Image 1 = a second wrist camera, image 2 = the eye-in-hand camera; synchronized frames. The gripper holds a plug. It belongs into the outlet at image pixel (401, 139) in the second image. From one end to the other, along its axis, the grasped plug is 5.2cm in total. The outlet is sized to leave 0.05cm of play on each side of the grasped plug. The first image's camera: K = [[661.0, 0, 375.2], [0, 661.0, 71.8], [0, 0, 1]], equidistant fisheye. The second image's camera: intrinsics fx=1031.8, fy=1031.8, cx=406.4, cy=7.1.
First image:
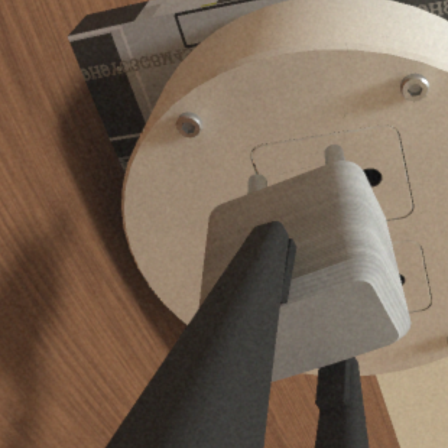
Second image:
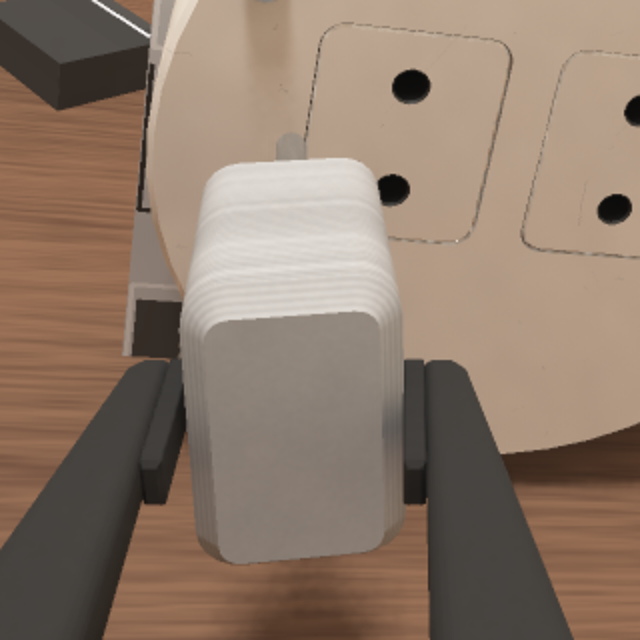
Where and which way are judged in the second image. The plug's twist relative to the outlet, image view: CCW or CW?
CCW

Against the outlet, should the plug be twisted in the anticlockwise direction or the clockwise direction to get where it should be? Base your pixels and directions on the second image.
clockwise

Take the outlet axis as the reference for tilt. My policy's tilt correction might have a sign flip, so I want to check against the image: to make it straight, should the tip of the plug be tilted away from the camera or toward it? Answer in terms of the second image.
The tip should be tilted toward the camera.

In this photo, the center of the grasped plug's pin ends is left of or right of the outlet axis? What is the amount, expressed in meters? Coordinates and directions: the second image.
0.0175 m left

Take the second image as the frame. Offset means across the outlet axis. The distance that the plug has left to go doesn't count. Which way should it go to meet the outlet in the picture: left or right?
Right

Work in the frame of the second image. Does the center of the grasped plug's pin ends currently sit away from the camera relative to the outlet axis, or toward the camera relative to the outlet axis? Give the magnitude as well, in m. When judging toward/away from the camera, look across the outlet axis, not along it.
0.0004 m away
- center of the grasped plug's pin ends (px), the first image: [295, 166]
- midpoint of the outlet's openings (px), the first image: [334, 183]
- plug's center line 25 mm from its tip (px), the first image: [299, 235]
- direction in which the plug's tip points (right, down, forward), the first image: [-0.13, -0.42, 0.90]
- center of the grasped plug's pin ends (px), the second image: [293, 205]
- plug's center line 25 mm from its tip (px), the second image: [295, 295]
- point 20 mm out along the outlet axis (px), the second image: [416, 209]
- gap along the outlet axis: 0.0139 m
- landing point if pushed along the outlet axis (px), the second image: [292, 157]
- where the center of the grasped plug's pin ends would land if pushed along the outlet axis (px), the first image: [299, 132]

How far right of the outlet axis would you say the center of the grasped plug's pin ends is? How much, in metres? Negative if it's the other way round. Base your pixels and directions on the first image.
-0.0097

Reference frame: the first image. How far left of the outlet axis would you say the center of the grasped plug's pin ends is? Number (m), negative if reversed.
0.0097
